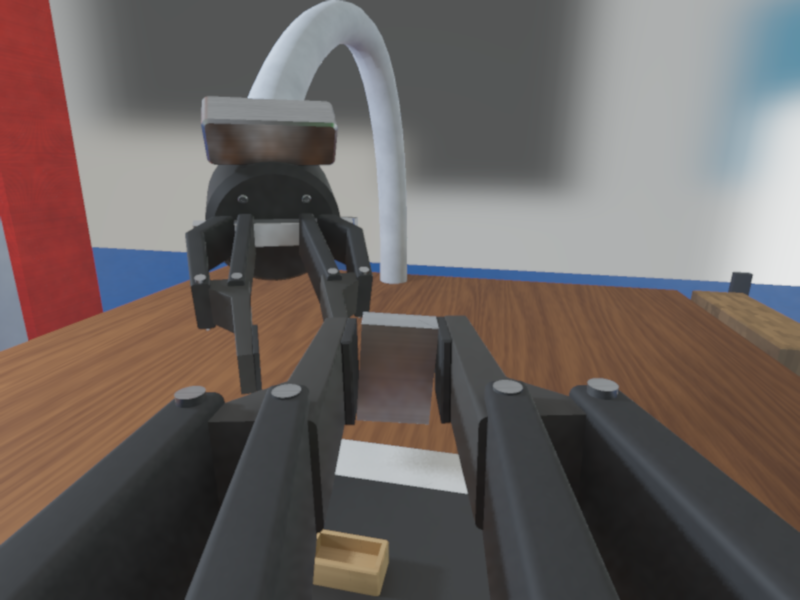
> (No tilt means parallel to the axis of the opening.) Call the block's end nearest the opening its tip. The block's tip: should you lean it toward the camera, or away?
toward
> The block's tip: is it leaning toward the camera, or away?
away
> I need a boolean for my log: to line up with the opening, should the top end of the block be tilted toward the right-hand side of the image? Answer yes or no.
no
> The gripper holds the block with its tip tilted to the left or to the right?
The tip is tilted to the left.
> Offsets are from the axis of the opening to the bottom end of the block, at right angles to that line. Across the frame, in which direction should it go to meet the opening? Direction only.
left
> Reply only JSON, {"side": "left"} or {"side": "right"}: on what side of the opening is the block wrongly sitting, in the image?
{"side": "right"}
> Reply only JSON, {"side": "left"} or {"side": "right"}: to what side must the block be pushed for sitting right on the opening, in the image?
{"side": "left"}
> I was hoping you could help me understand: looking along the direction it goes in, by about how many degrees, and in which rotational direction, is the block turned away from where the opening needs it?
12.3° counterclockwise
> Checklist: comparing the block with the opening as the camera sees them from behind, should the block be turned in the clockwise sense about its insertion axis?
Yes
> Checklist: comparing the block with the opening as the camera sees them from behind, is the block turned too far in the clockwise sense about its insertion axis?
No
